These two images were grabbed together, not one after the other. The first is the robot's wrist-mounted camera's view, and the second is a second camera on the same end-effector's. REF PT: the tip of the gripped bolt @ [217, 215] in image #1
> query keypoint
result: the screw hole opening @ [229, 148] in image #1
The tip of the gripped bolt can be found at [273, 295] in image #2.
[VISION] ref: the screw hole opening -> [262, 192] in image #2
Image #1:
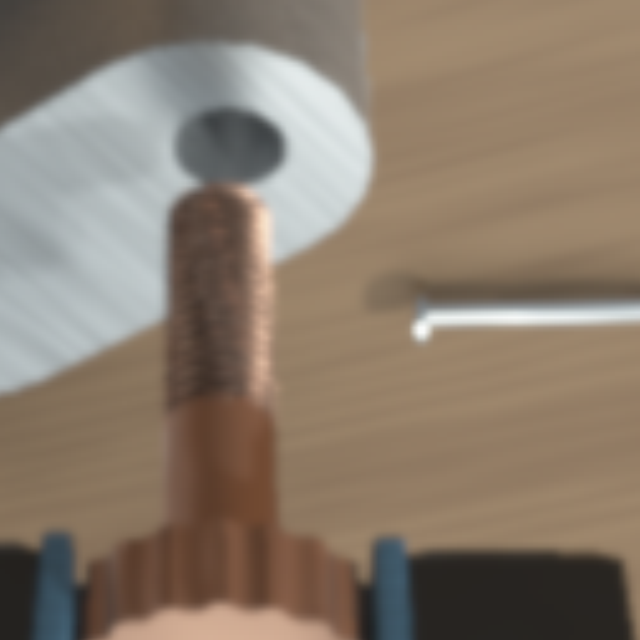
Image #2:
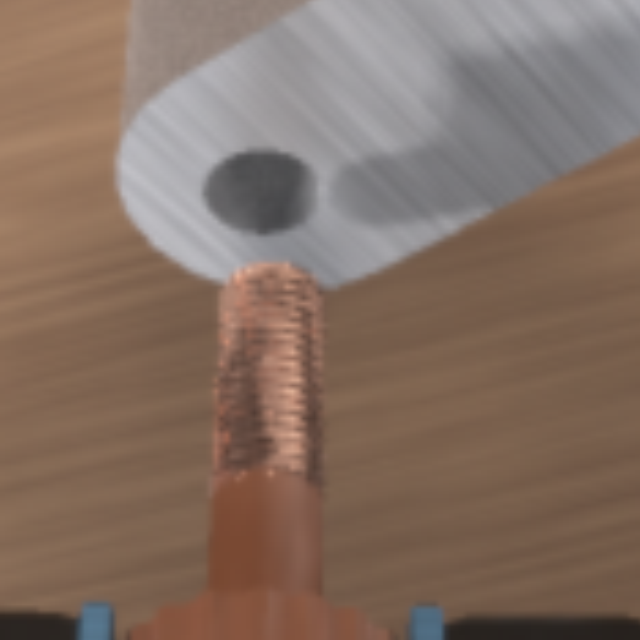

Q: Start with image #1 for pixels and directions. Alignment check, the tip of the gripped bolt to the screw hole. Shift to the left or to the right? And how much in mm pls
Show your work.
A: Tip at [217, 215], screw hole at [229, 148]
Gap along the axis ≈ 9.0 mm
Pushed straight in, it lands at [218, 131]
Its miss has a component of 11.3 px to the left
Scale that way ≈ 12.66 px/mm
Offset = 11.3 / 12.66 = 0.9 mm
=> 0.9 mm right
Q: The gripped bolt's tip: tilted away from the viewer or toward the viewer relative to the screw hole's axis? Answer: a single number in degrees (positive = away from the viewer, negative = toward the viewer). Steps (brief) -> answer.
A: If it were straight, the gripped bolt would be seen about 47° from end-on
It's seen about 48° from end-on
Its rear end leans 48 - 47 = 1° away from the viewer, so its tip points toward the viewer
=> -1
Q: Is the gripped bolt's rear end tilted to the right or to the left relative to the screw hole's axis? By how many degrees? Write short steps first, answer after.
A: Tip at [217, 215]
30 mm back along its center line: [221, 555]
If it were straight, that would be at [213, 552]
The difference has a component of 7.7 px to the right
At about 15.26 px/mm, that's 7.7 / 15.26 = 0.5 mm
Its rear end leans asin(0.5 / 30) = 1° that way, so its tip points to the left
=> 1° right
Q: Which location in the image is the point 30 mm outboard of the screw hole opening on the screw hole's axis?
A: [227, 457]
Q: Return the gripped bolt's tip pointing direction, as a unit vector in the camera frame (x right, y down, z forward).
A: [0.01, -0.72, 0.69]
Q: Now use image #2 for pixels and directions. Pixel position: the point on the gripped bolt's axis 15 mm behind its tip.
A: [268, 450]
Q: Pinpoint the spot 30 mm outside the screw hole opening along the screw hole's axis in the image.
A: [258, 503]
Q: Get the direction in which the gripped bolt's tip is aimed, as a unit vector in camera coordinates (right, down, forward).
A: [0.05, -0.71, 0.71]
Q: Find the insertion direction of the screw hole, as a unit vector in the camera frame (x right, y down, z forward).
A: [0.03, -0.71, 0.70]
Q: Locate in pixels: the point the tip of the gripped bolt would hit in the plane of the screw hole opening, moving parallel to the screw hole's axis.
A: [273, 210]
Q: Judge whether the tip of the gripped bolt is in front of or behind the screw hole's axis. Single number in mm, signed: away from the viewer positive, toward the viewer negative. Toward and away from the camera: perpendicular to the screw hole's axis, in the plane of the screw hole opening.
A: 1.9
